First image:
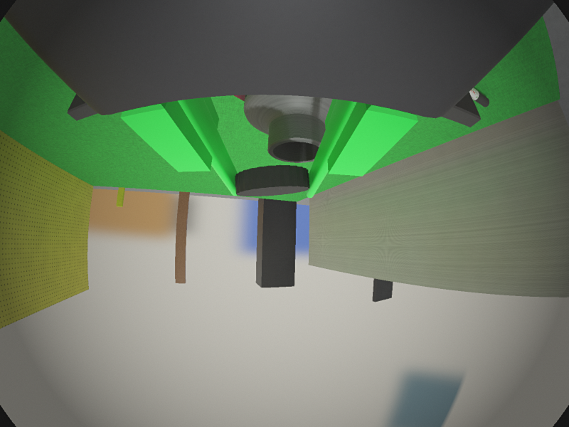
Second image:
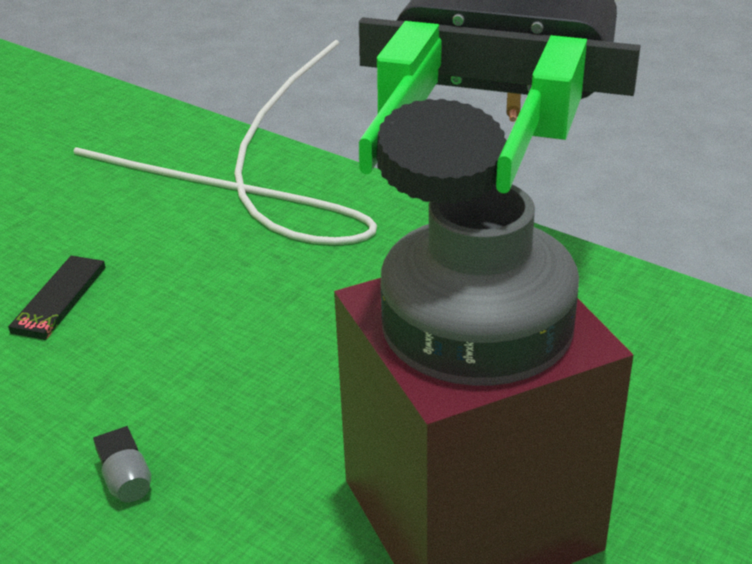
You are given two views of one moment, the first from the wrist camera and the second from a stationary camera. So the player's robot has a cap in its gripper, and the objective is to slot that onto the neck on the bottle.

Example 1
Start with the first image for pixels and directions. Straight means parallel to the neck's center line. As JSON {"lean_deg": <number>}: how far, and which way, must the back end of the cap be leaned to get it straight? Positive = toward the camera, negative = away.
{"lean_deg": 7.0}
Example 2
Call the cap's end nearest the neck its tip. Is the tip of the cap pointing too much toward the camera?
Yes
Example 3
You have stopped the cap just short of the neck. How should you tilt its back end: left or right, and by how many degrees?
Left, 6.0°
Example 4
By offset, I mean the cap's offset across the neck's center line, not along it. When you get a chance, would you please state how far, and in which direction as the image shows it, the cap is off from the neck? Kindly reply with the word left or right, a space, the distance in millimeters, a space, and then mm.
left 16.2 mm
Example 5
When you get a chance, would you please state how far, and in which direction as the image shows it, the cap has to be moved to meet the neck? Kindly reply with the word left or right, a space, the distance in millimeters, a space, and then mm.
right 16.2 mm
